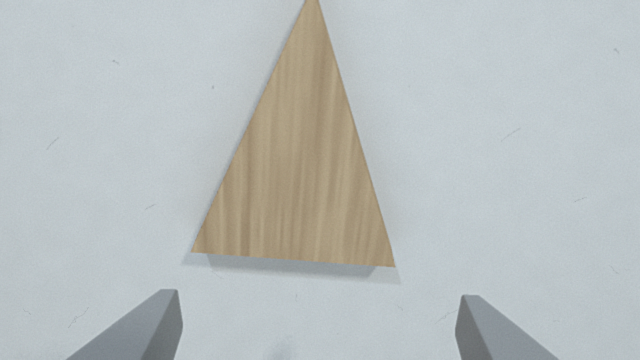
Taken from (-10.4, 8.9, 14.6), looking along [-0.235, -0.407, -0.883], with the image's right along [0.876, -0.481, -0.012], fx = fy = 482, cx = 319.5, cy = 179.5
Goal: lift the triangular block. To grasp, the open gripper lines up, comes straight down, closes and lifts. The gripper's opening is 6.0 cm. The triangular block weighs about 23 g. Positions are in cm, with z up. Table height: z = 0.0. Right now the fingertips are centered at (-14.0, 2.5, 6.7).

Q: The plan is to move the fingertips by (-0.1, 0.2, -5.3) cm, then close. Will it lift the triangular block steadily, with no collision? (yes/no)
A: no
